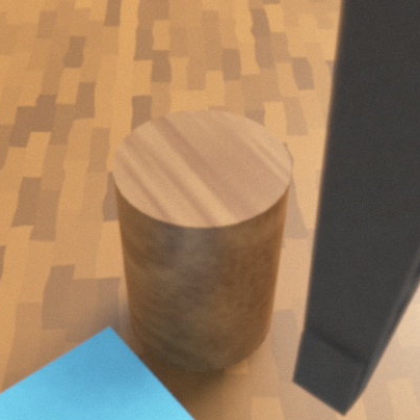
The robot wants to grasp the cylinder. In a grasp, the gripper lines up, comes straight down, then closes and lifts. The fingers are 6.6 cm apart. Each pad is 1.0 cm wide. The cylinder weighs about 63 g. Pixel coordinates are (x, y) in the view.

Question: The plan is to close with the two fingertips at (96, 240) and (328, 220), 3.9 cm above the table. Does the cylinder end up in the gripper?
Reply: Yes.
